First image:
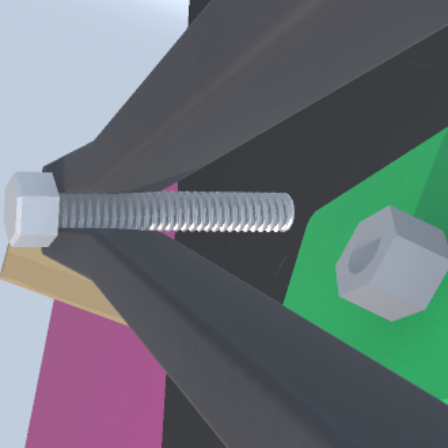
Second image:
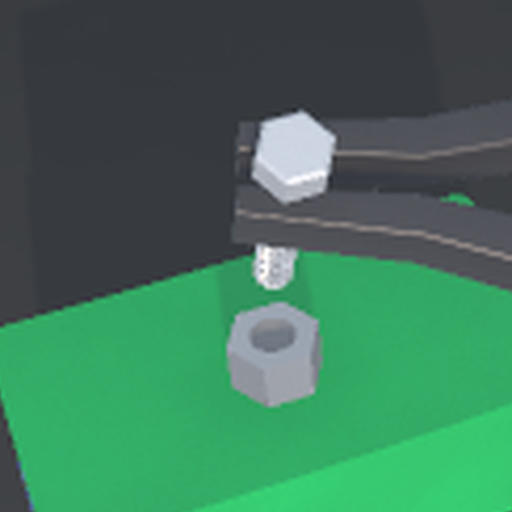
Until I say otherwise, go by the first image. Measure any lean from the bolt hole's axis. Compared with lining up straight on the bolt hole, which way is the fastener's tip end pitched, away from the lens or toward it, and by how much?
Away from the lens, 15°
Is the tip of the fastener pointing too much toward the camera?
No
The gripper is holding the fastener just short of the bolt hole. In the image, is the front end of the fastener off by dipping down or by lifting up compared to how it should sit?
up
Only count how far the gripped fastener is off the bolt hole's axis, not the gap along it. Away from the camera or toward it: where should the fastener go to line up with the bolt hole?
Away from it
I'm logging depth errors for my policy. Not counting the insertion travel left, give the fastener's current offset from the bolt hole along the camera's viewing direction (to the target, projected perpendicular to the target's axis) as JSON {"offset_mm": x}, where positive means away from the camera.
{"offset_mm": -1}
